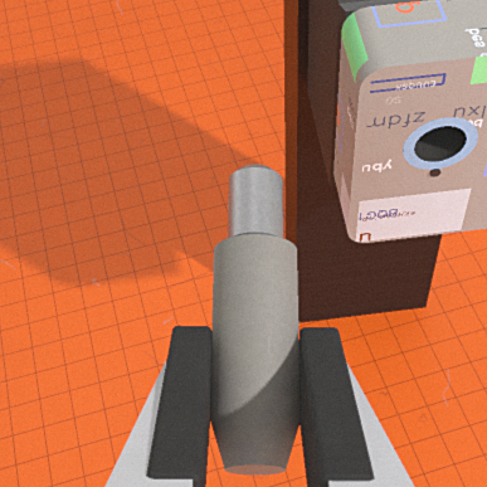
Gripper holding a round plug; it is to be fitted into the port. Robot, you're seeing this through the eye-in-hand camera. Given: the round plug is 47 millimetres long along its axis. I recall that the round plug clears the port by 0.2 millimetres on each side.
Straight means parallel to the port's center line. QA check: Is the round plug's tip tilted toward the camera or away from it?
The tip is tilted 10° toward the camera.
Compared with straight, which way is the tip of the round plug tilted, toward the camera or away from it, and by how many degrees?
Toward the camera, 10°
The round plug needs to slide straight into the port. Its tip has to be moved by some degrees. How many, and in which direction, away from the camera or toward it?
10 degrees, away from the camera.
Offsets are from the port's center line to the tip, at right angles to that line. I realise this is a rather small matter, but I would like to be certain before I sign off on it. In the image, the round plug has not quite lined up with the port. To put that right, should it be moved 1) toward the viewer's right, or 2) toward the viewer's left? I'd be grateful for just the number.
1
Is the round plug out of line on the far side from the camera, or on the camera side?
On the camera side, 11.3 mm.
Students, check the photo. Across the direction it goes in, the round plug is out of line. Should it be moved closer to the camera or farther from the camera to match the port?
Farther
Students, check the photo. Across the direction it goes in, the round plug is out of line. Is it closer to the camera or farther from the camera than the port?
Closer
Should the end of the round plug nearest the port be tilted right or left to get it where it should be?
left
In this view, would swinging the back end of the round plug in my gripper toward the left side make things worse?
Yes
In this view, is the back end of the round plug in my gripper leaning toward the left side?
Yes
